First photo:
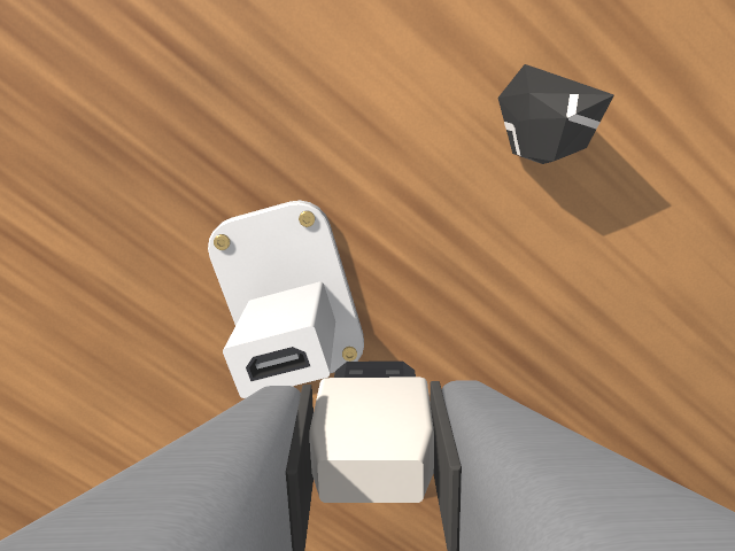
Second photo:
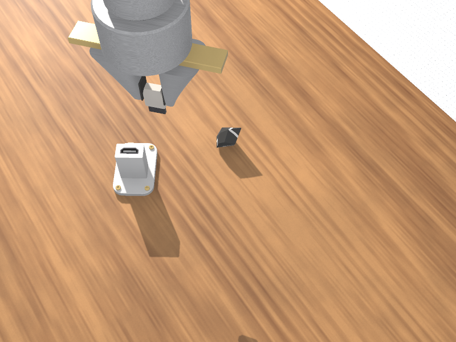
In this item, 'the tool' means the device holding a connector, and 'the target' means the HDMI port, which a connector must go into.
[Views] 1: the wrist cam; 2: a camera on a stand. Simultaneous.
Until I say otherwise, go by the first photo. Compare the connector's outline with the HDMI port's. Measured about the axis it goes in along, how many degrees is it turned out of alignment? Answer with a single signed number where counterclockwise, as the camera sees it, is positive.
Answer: -14 degrees

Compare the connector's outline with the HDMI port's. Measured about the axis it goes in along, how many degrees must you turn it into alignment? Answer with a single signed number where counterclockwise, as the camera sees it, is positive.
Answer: +14 degrees
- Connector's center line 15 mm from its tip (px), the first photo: (373, 419)
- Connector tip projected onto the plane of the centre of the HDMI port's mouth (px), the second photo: (162, 140)
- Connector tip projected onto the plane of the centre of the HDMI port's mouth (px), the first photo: (371, 291)
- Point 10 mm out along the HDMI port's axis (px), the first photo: (270, 382)
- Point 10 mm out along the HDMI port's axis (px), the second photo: (127, 144)

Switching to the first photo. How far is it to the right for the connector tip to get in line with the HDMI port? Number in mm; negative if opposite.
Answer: -20
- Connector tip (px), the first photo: (375, 372)
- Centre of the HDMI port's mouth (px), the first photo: (276, 363)
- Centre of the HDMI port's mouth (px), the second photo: (129, 150)
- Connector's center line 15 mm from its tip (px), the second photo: (155, 99)
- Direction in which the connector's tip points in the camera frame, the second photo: [0.03, 0.54, 0.84]

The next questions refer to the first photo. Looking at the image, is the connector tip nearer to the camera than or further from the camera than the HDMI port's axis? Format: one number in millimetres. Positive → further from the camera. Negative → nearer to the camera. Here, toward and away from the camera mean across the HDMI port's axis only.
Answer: -23

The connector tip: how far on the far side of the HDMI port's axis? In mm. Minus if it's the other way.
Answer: -23
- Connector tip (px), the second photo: (158, 110)

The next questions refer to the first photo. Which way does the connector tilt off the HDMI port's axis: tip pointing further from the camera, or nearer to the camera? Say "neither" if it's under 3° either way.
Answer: neither

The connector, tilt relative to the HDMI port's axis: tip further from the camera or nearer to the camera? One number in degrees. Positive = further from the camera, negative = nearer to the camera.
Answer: -1

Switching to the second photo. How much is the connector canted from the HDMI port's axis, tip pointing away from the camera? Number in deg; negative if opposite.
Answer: -1

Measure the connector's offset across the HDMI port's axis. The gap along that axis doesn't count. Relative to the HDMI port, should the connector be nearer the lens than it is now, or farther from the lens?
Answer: Nearer
